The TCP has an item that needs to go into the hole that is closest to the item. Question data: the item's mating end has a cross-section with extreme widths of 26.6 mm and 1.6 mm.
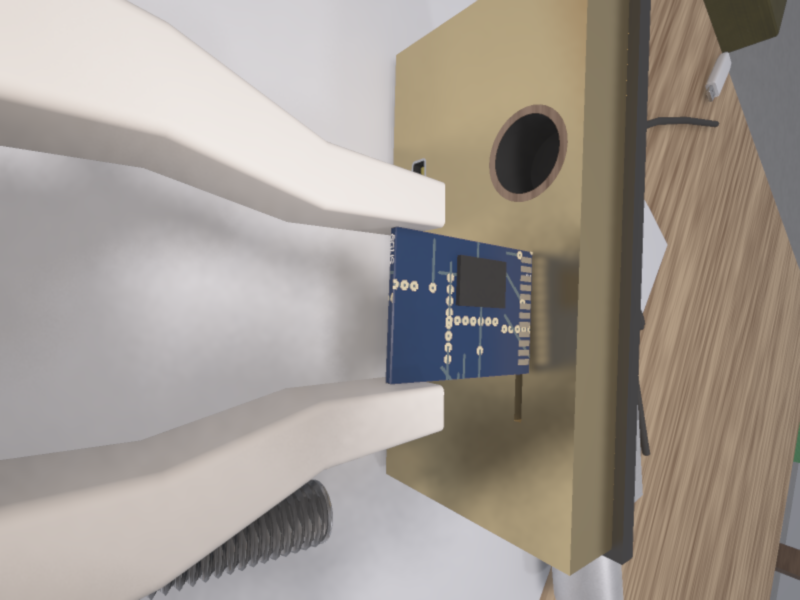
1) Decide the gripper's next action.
Swing the item's back end 2.1° down in the image, pivoting on its leading end. Shift the item 10.9 mm down in the image and 4.0 mm away from the camera. Then guide it straight in.
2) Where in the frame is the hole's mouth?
[519, 362]
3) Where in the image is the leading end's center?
[528, 312]
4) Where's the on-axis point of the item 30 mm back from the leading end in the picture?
[424, 306]
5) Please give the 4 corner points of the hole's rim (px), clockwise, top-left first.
[517, 302], [524, 302], [521, 422], [514, 420]
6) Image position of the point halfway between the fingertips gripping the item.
[416, 306]
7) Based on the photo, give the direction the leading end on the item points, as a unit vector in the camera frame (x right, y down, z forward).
[0.78, 0.05, 0.62]
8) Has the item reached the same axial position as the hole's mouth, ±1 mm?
yes
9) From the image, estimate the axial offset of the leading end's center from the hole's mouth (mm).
0.6 mm
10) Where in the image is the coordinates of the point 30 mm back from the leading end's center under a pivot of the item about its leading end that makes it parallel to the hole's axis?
[424, 313]
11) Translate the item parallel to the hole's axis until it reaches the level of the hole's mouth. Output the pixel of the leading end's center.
[529, 312]
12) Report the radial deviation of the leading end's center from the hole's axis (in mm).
11.6 mm
